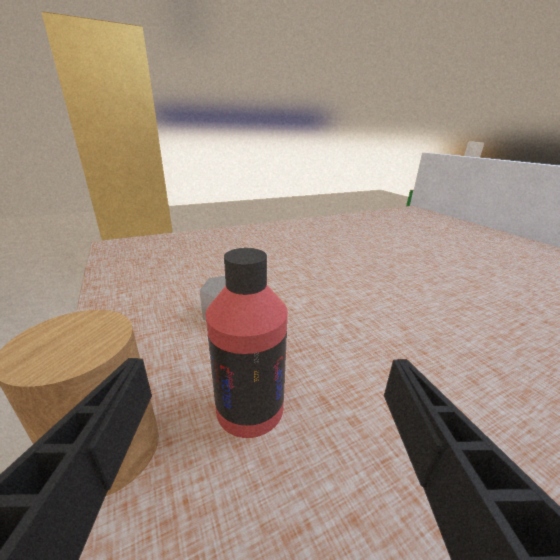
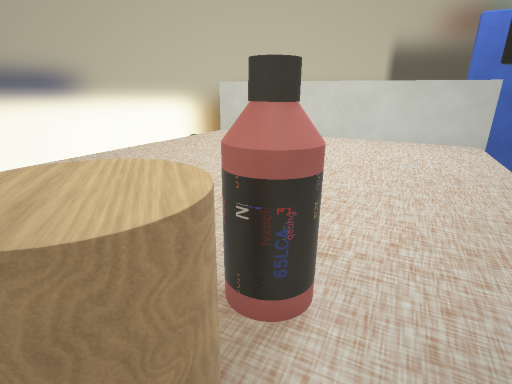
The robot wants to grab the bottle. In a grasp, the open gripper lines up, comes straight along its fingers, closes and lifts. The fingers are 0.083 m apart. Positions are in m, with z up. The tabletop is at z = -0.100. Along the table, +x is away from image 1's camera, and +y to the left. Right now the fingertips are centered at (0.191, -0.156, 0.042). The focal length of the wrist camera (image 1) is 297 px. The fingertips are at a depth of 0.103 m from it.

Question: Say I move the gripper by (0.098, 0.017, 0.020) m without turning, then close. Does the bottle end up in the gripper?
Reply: No.

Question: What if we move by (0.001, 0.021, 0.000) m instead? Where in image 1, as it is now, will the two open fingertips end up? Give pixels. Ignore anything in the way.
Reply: (86, 374) and (326, 375)

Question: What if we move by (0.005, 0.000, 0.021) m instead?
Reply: (142, 319) and (394, 321)

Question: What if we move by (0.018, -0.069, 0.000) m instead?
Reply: (338, 346) and (540, 347)

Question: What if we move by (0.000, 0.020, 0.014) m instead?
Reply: (78, 344) and (336, 345)

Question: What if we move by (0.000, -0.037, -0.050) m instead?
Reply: (258, 466) and (451, 465)

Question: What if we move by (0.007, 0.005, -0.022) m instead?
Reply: (151, 404) and (358, 404)

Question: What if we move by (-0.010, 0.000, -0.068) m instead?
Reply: (168, 514) and (364, 511)
